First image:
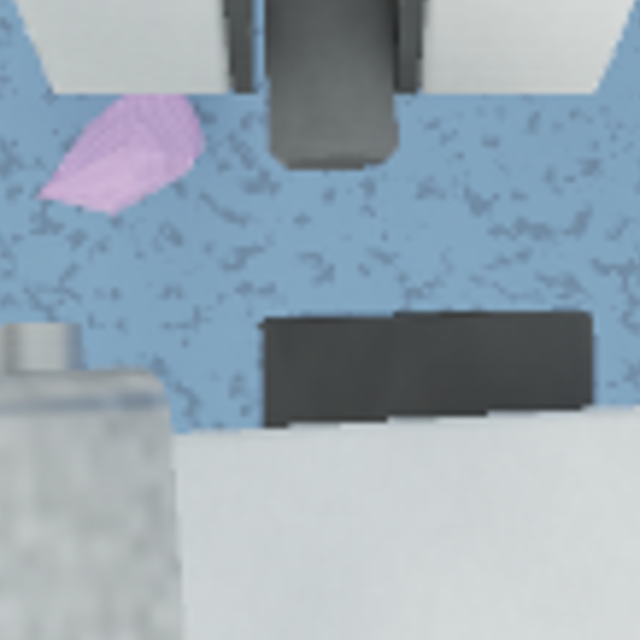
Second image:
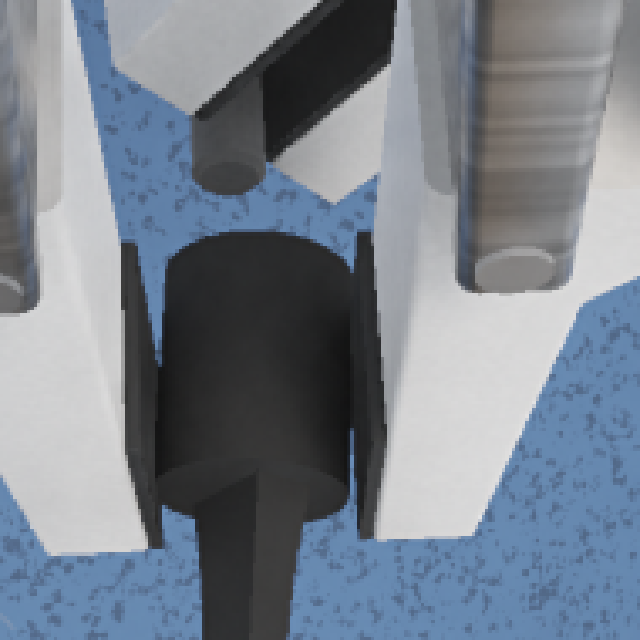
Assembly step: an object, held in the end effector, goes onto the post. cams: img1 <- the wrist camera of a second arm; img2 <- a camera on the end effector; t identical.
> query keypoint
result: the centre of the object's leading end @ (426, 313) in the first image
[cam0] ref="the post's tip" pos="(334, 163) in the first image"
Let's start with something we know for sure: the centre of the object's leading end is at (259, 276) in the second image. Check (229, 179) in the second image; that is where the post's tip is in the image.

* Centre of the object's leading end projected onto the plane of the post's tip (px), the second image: (256, 203)
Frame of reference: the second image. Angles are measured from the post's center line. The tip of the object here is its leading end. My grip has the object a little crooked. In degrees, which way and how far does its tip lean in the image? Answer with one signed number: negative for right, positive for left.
-5°
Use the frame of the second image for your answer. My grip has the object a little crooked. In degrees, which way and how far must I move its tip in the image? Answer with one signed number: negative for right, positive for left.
5°
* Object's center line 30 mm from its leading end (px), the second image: (246, 588)
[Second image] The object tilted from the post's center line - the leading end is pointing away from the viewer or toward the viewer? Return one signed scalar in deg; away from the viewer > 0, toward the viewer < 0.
-3
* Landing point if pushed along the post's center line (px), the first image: (419, 163)
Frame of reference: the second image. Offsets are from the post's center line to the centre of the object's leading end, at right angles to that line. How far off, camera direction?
4.0 mm too far from the camera.
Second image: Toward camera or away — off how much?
4.0 mm away from the camera.
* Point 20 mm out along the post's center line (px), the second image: (237, 374)
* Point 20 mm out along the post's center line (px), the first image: (348, 552)
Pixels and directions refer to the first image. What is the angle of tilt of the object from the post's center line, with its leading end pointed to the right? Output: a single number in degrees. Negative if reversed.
1
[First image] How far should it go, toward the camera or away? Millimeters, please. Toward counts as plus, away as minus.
+1.2 mm
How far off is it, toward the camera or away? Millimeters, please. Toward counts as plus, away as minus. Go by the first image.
-1.2 mm
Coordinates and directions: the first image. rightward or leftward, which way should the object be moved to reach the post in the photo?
leftward
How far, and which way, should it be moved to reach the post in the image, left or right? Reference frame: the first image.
4.5 mm left
